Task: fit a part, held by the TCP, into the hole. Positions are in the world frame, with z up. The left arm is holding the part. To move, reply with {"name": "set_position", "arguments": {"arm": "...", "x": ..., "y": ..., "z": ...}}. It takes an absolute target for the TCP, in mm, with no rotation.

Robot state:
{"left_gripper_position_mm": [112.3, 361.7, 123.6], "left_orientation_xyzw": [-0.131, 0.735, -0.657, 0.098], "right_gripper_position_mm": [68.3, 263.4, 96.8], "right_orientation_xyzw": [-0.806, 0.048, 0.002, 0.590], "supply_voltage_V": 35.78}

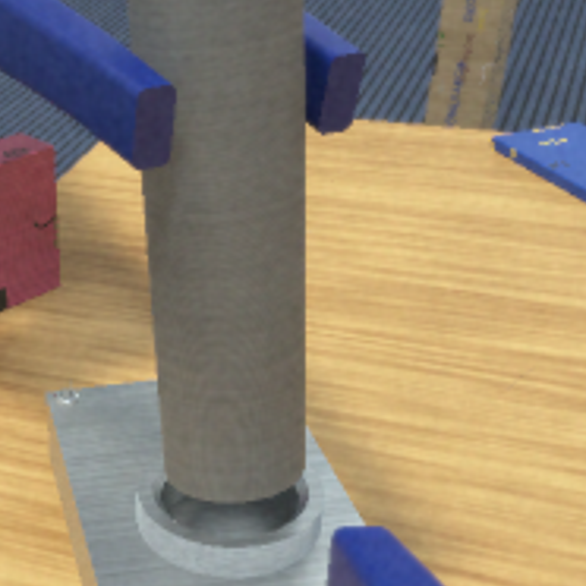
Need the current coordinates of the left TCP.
[112.3, 361.7, 123.6]
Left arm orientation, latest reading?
[-0.131, 0.735, -0.657, 0.098]
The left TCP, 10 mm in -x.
{"name": "set_position", "arguments": {"arm": "left", "x": 102.3, "y": 361.7, "z": 123.6}}
